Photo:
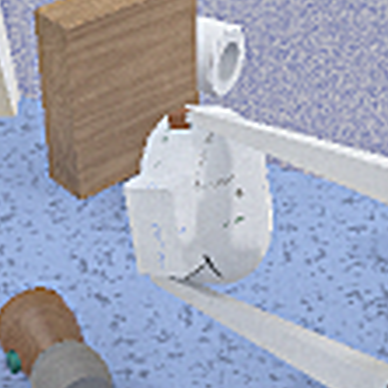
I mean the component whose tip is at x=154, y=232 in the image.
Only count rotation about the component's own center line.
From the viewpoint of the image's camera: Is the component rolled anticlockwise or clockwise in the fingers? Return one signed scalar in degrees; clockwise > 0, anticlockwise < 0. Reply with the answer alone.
-19
